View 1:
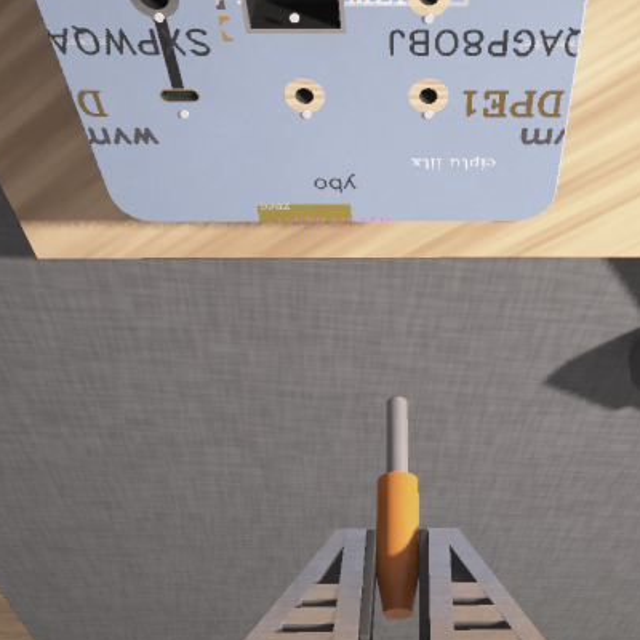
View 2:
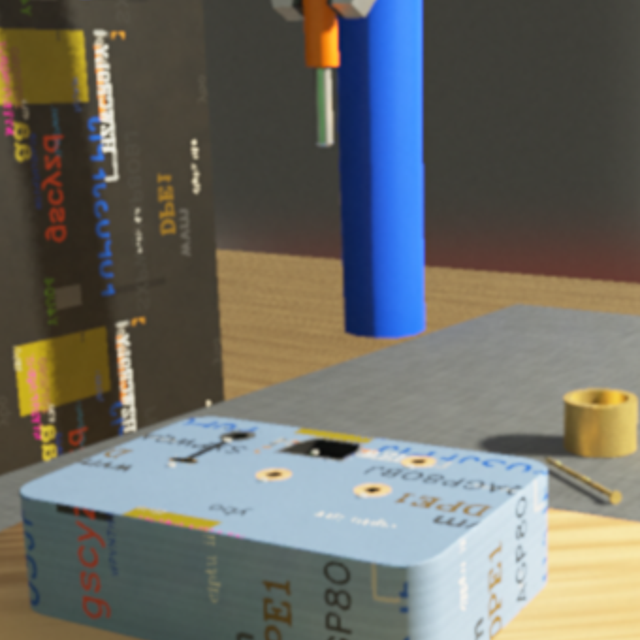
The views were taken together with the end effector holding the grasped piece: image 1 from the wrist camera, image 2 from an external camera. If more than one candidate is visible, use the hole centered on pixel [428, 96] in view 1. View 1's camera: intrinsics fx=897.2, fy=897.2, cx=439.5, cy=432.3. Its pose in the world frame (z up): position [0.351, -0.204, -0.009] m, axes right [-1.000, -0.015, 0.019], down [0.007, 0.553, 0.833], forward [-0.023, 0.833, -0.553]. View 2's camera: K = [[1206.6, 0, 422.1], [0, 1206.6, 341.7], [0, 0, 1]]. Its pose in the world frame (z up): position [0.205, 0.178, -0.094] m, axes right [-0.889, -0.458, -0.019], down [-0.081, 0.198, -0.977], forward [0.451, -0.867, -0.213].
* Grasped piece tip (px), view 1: (396, 400)
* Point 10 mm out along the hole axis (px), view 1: (429, 123)
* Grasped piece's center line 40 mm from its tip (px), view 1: (397, 596)
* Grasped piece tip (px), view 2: (324, 145)
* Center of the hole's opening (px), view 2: (372, 490)
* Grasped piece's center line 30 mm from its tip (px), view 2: (320, 12)
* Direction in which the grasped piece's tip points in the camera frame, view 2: [0.01, 0.97, 0.23]
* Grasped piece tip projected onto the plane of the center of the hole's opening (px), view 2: (336, 492)
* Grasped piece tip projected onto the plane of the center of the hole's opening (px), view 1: (399, 115)
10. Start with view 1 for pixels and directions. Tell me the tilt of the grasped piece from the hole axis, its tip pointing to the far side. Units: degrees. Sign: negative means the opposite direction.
-1
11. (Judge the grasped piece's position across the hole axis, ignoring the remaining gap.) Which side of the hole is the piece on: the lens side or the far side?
the far side
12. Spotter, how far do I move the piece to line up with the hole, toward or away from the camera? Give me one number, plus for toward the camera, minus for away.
+5.6 mm
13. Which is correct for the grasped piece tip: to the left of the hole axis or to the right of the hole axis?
Left
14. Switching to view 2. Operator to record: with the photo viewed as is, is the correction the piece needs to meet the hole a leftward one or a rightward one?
Rightward
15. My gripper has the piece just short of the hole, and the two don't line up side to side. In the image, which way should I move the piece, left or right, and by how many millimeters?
Right, 8.9 mm
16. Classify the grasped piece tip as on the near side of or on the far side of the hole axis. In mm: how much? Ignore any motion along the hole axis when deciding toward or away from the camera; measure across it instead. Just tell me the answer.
Near side, 1.1 mm
